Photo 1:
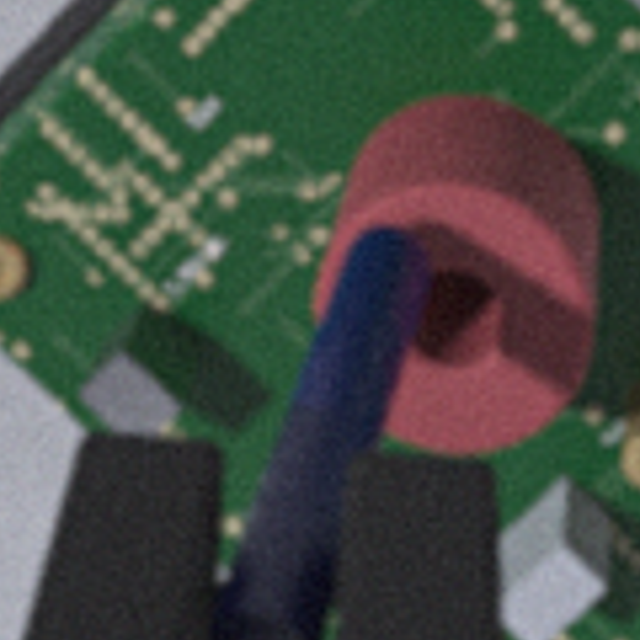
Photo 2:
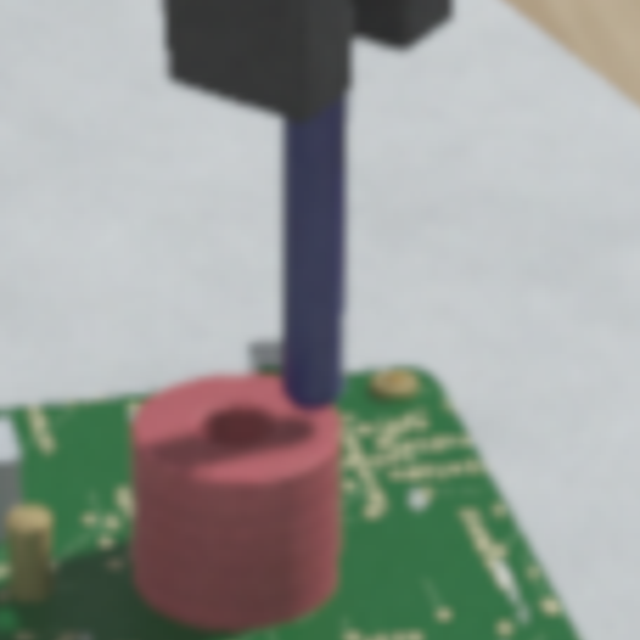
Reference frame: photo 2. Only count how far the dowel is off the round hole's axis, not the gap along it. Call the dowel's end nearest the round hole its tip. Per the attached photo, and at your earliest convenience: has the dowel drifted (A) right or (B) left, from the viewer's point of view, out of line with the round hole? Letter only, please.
A

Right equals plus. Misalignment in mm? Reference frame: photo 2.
6.6 mm

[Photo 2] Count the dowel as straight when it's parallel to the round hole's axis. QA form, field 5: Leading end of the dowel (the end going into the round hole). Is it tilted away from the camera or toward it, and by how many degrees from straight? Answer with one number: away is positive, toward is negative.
-4°

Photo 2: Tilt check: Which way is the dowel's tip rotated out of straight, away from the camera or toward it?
The tip is rotated 4° toward the camera.
